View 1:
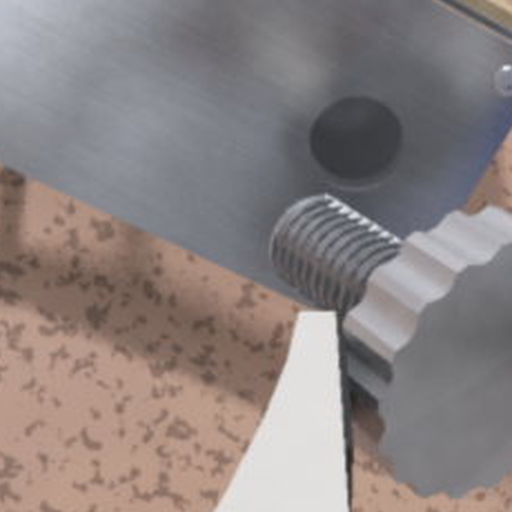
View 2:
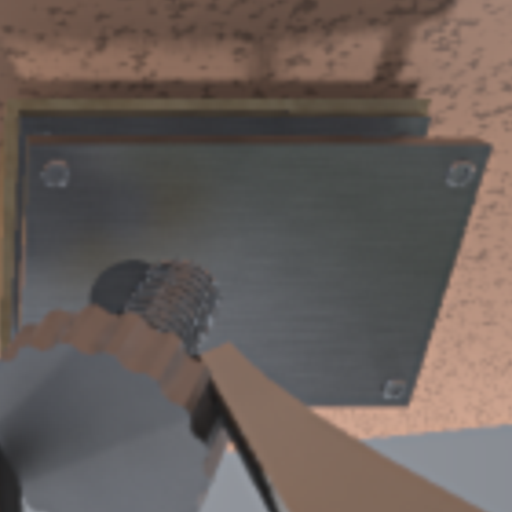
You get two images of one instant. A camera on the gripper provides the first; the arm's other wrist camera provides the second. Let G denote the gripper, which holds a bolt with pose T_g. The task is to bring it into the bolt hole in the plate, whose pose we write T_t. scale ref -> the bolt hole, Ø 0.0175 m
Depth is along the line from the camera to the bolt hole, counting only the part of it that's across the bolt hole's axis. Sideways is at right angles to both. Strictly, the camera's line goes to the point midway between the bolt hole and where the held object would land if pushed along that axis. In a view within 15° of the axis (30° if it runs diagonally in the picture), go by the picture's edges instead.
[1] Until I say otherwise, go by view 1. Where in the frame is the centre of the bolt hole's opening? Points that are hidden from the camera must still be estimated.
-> (356, 145)
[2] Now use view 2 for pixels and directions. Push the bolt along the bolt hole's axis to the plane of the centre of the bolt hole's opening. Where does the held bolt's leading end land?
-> (153, 248)
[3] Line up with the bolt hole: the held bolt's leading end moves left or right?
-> left
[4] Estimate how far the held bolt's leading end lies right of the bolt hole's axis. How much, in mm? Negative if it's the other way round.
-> 9.4
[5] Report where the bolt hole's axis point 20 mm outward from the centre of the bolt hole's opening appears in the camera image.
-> (146, 337)
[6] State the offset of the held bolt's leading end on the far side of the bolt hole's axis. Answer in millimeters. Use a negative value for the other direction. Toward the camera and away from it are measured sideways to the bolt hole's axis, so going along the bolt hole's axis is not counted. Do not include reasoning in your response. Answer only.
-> -7.6
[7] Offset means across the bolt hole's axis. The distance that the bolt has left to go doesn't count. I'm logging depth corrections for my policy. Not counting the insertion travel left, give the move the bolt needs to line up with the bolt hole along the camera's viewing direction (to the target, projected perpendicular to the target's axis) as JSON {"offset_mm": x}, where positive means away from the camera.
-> {"offset_mm": 7.6}
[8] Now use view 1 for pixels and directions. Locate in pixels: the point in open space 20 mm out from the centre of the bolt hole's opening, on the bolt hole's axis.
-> (362, 179)
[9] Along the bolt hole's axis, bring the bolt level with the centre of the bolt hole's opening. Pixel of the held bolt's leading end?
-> (308, 188)
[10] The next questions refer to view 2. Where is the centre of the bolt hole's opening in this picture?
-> (128, 298)
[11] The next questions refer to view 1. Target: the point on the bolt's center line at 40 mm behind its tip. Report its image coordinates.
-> (464, 350)
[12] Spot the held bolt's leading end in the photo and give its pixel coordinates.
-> (309, 239)
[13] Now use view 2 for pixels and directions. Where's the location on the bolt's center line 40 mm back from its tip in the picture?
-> (102, 421)
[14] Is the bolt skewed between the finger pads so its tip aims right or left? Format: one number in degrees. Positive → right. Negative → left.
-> 31
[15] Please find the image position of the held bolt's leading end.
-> (181, 294)
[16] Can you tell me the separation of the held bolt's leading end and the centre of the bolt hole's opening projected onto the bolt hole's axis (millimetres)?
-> 25.4 mm
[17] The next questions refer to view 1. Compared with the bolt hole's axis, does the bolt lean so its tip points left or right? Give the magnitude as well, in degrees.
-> left, 30°
